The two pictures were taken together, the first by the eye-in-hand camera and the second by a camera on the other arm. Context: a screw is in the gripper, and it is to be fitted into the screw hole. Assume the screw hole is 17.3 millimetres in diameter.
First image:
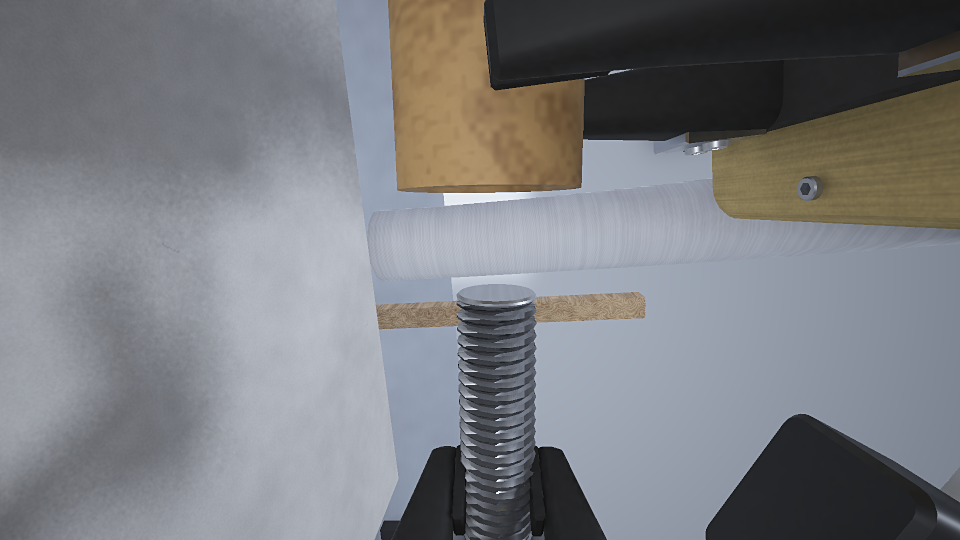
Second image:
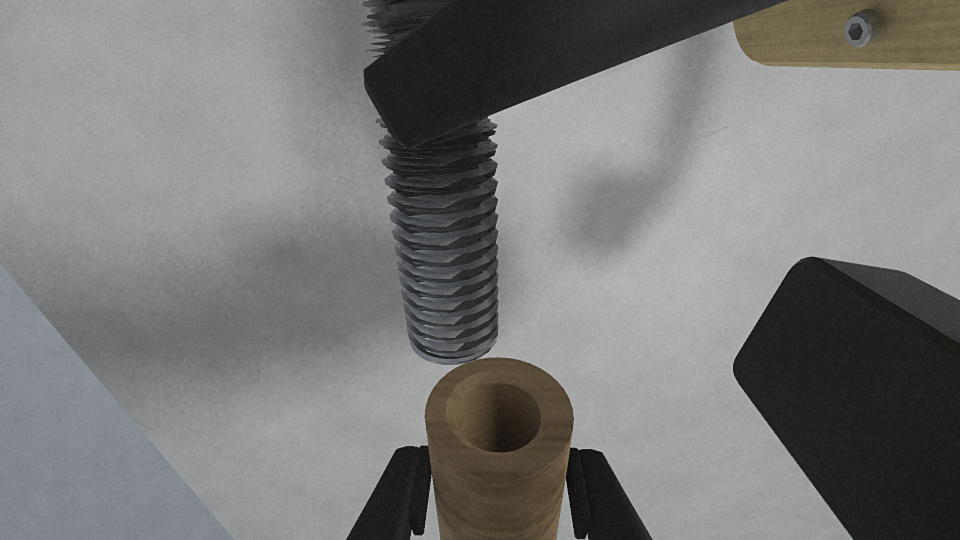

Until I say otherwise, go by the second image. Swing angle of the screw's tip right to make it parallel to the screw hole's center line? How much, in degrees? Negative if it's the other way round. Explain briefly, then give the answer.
Tip at (454, 336)
30 mm back along its center line: (440, 164)
If it were straight, that would be at (443, 164)
The difference has a component of 2.1 px left
At about 7.27 px/mm, that's 2.1 / 7.27 = 0.3 mm
Its rear end leans asin(0.3 / 30) = 1° that way, so its tip points right
=> -1

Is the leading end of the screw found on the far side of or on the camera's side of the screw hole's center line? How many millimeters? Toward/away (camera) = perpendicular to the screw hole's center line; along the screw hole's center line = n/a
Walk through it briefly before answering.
The second image: tip at (454, 336), screw hole at (498, 407)
The first image: tip at (496, 291), screw hole at (488, 189)
Let g be the gap along the axis, d the offset away from the second image's camera, and s the offset to the right in the second image
s ≈ -8.0 mm
In the second image it looks 11.6 mm out along the axis: 0.66 g + 0.75 d + 0.06 s = 11.6
In the first image it looks 19.4 mm out along the axis: 1.0 g - 0.04 s = 19.4
Solving: g = 19.1 mm, d = -0.7 mm
=> 0.7 mm to the camera's side
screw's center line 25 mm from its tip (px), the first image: (497, 410)
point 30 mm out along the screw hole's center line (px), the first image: (490, 361)
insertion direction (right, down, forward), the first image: [-0.01, -0.99, -0.16]
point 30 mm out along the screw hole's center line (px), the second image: (499, 279)
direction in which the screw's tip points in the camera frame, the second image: [0.03, 0.88, 0.48]
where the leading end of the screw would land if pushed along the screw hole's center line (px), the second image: (458, 411)
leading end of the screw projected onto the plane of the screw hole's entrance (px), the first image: (495, 191)

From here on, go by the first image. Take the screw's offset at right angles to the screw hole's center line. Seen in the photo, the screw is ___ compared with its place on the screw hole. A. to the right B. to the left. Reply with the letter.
A
